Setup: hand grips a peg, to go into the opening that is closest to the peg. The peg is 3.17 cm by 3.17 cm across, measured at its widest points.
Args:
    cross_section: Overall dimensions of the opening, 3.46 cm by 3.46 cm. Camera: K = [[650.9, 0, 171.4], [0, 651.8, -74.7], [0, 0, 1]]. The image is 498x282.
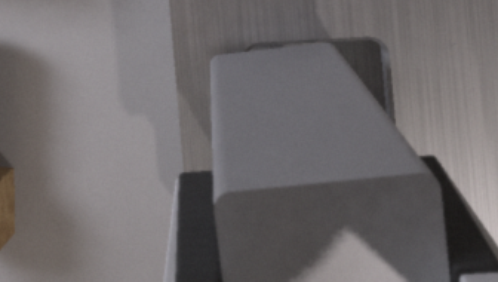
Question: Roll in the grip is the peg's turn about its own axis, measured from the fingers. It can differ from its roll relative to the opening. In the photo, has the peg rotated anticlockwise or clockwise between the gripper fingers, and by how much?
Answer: It has rotated 2° anticlockwise between the fingers.
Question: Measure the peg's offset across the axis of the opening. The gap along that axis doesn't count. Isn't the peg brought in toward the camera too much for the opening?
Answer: Yes
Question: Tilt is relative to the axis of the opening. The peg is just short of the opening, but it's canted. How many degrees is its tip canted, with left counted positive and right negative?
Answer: +6°
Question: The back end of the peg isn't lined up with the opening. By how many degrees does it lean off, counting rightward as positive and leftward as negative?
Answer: +6°
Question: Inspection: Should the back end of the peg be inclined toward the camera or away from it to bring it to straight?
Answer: The back end should be inclined 5° toward the camera.
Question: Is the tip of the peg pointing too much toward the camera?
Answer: Yes
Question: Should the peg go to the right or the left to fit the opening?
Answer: It should go to the right.
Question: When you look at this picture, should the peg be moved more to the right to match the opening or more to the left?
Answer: right
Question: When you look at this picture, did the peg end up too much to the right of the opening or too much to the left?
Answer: left
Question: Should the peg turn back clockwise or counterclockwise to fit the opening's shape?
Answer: clockwise
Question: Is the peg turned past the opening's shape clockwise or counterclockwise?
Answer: counterclockwise
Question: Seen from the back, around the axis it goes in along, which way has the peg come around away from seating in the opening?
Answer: Counterclockwise
